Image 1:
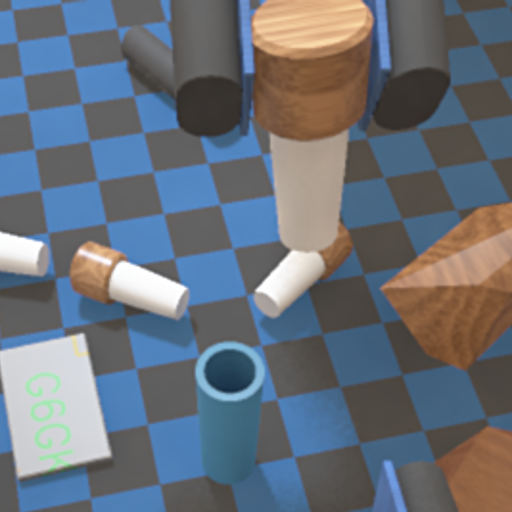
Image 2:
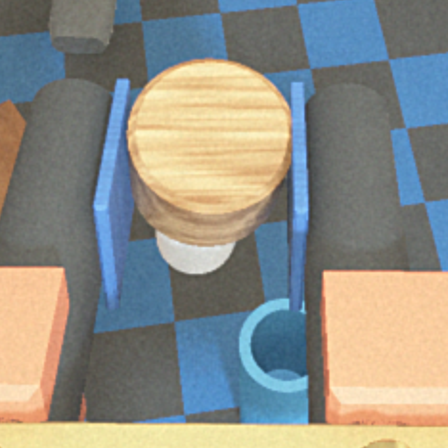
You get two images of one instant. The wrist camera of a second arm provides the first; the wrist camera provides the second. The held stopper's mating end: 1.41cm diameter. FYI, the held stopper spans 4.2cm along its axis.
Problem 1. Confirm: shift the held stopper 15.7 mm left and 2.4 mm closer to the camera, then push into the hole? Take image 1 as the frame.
No. Tilt the held stopper's rear end 6° right and 6° closer to the camera, pivoting on its lower end. Then make that move, and slide it straight in.
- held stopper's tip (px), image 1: (308, 232)
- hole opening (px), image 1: (230, 371)
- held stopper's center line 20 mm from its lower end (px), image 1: (308, 145)
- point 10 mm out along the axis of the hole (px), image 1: (230, 350)
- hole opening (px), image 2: (287, 344)
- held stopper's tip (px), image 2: (195, 235)
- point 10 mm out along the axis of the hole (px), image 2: (288, 327)
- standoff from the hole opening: 51.9 mm
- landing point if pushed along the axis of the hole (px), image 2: (206, 343)
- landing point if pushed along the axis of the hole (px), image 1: (287, 368)
